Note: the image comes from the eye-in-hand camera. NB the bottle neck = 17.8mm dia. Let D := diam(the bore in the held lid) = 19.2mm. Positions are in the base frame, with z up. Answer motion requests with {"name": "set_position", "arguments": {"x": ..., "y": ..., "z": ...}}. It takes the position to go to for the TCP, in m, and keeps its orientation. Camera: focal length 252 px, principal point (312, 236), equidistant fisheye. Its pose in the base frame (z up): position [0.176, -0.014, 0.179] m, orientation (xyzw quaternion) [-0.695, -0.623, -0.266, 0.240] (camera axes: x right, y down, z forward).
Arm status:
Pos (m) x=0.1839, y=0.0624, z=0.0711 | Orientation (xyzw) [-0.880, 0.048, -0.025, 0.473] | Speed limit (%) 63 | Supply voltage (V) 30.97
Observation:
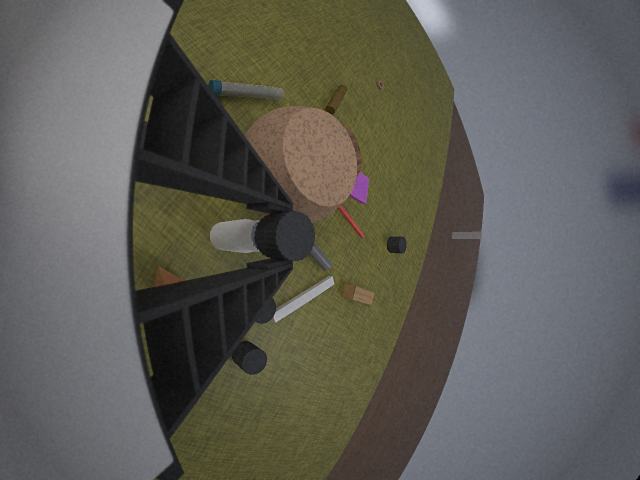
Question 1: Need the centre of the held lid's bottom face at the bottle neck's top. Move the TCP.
{"name": "set_position", "arguments": {"x": 0.1838, "y": 0.0621, "z": 0.0633}}

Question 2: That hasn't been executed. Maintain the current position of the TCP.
{"name": "set_position", "arguments": {"x": 0.1839, "y": 0.0624, "z": 0.0711}}
